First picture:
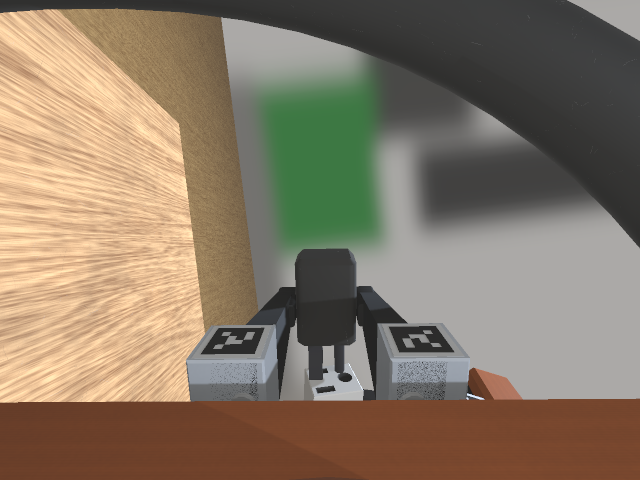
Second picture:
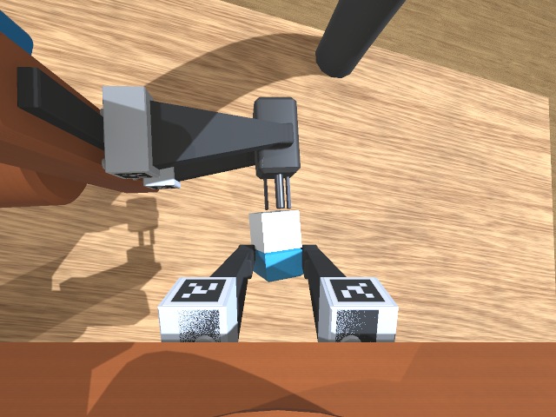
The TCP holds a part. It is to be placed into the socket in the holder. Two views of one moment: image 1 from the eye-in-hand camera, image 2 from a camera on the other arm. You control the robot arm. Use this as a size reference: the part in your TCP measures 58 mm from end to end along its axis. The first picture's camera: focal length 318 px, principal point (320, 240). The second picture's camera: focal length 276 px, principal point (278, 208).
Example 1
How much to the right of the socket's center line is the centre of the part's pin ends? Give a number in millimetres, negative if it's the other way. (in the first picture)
-2.9
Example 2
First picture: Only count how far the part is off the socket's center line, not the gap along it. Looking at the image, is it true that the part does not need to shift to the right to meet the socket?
No
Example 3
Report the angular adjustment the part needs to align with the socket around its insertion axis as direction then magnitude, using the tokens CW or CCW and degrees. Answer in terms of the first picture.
CCW 14.4
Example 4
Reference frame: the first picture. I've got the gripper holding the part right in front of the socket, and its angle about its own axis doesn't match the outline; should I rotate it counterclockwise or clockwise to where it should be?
Rotate it 14.4° counterclockwise.
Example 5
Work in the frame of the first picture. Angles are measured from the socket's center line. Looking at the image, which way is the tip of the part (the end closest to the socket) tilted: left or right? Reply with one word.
right
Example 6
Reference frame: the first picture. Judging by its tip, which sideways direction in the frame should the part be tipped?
Left
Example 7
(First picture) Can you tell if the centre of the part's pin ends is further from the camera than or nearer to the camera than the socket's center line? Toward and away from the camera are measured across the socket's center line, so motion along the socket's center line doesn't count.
further
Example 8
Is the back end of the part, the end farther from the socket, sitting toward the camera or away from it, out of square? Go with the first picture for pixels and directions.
Away from it
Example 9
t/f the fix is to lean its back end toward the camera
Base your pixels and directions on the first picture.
true
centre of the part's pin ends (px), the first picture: (327, 370)
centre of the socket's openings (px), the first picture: (332, 378)
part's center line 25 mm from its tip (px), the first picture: (326, 322)
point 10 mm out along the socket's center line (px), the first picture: (333, 359)
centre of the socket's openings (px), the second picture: (272, 211)
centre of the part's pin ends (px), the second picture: (279, 209)
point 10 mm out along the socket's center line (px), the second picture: (271, 193)
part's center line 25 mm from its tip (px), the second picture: (276, 163)
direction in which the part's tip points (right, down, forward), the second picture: [0.06, 1.00, -0.04]
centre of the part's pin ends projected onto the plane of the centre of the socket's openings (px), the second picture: (279, 211)
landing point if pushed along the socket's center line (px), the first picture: (326, 372)
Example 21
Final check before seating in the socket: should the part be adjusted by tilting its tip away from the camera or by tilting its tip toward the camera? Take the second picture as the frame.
It should be adjusted by tilting its tip 3.5° away from the camera.
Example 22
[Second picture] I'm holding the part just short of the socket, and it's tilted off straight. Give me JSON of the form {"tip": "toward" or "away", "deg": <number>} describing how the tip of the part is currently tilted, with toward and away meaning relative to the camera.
{"tip": "toward", "deg": 3.5}
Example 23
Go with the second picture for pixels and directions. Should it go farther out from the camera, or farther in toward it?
Farther in toward the camera, 3.2 mm.
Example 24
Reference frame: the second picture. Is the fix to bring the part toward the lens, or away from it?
Toward the lens, 3.2 mm.
